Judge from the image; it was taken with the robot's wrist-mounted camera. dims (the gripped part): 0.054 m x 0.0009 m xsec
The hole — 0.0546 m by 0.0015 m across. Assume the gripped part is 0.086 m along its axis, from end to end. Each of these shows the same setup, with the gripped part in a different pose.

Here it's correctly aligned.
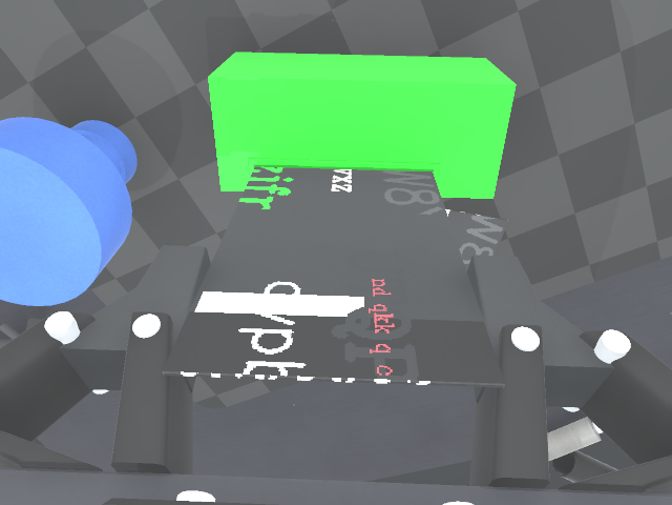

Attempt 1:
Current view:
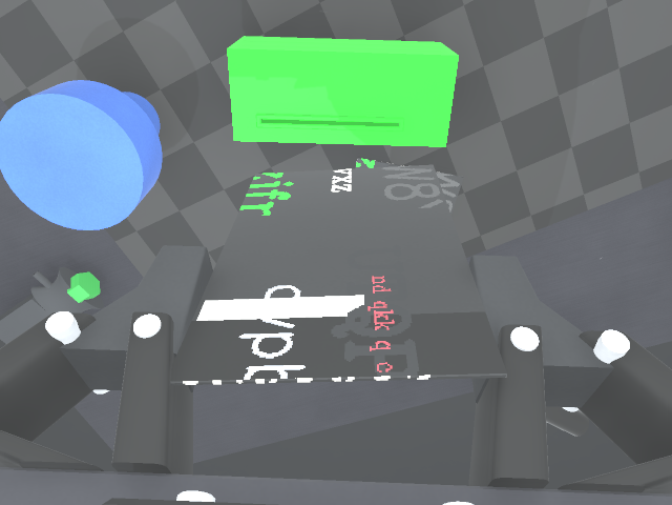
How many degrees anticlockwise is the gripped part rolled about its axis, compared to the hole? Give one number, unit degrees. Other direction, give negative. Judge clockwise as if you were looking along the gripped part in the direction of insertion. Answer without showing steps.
5.4
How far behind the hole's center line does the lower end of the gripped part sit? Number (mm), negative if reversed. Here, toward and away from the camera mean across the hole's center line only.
0.1
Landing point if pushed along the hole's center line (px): [341, 123]
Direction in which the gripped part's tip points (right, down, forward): [0.03, -0.52, 0.85]

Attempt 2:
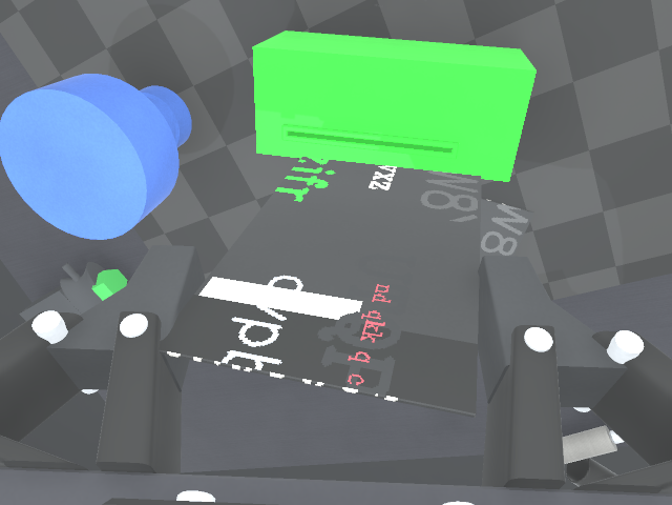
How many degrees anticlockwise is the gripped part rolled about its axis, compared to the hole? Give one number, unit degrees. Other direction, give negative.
1.6
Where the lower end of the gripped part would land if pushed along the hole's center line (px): [393, 148]
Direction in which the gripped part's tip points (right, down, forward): [0.25, -0.54, 0.81]

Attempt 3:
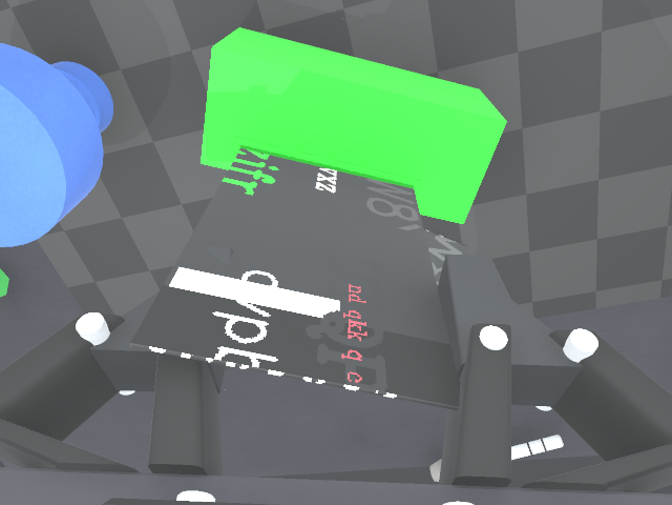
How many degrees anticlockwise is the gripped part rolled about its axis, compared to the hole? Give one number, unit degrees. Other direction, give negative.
0.0
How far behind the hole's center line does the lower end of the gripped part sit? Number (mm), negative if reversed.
0.1
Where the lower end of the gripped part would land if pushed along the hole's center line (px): [328, 168]
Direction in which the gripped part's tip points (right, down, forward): [0.03, -0.52, 0.85]

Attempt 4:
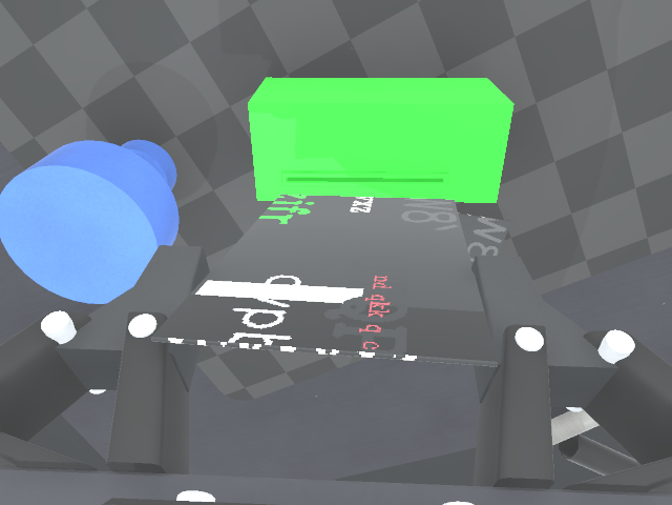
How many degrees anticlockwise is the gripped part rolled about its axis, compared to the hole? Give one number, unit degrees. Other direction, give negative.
1.0
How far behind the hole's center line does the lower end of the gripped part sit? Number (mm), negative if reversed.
-2.7
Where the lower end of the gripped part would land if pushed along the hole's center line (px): [364, 173]
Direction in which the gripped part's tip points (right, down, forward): [0.14, -0.37, 0.92]

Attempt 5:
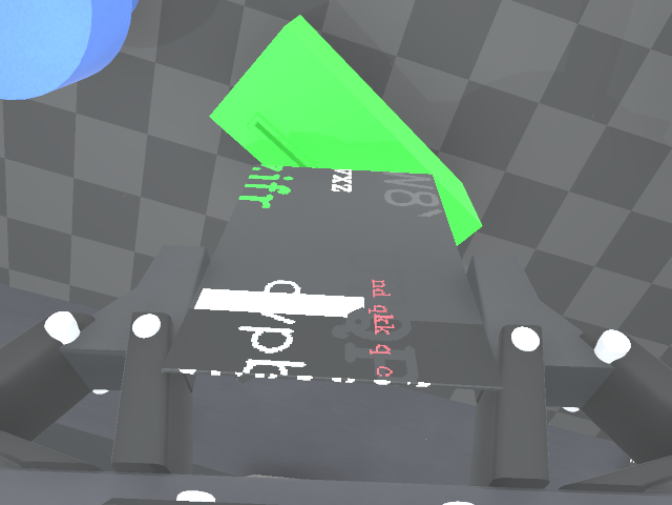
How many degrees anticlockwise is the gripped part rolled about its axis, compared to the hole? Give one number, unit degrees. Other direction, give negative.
41.4
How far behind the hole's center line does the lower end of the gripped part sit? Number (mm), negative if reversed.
-6.8
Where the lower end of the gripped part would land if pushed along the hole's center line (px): [343, 167]
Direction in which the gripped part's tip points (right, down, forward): [0.03, -0.52, 0.85]

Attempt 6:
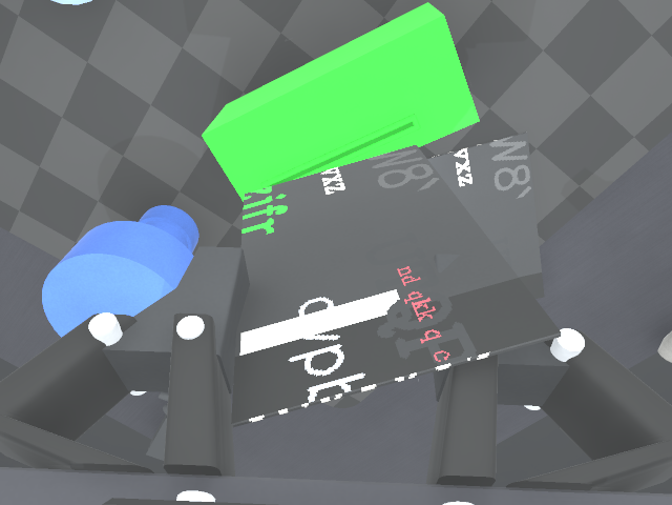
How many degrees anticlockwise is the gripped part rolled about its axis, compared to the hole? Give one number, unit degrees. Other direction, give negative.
-11.7
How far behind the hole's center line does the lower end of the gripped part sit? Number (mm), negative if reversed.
-3.5
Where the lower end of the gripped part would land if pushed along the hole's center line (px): [332, 147]
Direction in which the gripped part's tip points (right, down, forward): [-0.13, -0.52, 0.84]

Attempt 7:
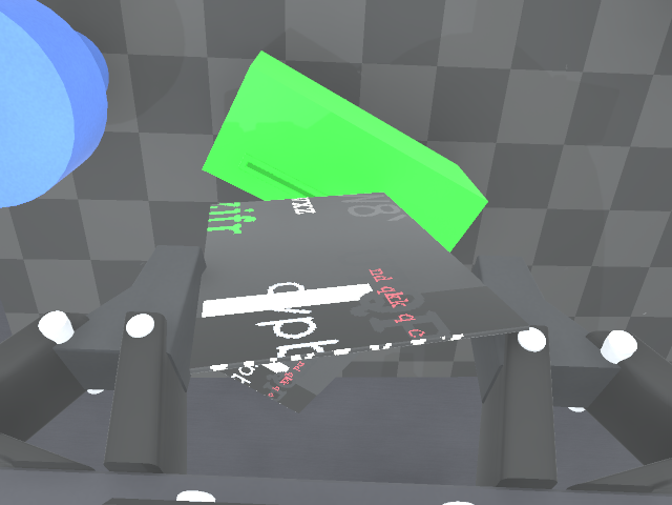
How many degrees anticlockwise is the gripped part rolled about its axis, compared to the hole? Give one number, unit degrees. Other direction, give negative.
30.3
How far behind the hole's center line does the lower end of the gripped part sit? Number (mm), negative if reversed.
-3.4
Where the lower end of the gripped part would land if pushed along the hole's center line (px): [299, 194]
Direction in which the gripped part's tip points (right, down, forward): [-0.19, -0.37, 0.91]
